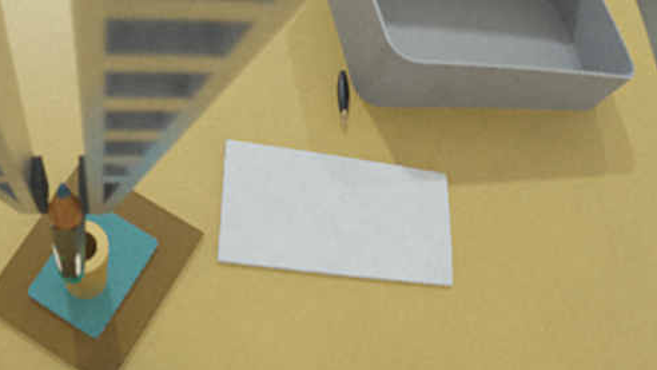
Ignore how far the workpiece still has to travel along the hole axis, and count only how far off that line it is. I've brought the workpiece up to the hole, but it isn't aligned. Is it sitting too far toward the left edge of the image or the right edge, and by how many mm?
The left edge, 3 mm
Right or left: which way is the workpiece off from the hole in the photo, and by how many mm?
Left, 3 mm
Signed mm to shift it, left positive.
-3 mm
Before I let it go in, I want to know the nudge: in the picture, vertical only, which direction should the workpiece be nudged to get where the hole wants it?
Up
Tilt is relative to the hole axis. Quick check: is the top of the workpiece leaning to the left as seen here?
No.
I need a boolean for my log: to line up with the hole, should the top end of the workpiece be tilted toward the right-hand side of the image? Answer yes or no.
no
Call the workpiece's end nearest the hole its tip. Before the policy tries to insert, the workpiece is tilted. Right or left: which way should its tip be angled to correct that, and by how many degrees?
Right, 2 degrees
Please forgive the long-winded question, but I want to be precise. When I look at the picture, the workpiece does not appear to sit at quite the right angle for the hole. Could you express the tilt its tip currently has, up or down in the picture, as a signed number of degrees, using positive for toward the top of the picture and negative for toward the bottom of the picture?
+2°
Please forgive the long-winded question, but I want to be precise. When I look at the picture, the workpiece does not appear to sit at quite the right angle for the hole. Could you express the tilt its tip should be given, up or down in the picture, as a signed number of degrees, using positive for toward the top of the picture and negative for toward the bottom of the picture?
-2°
